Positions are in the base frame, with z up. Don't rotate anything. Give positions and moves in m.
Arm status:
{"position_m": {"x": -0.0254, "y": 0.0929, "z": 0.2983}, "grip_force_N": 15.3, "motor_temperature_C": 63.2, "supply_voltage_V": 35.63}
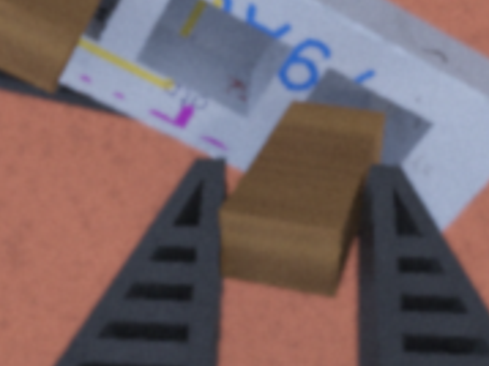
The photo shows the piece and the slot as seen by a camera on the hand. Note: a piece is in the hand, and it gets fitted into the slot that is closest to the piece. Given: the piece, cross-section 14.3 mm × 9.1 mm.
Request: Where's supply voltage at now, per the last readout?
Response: 35.63 V
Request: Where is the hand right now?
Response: {"x": -0.0254, "y": 0.0929, "z": 0.2983}
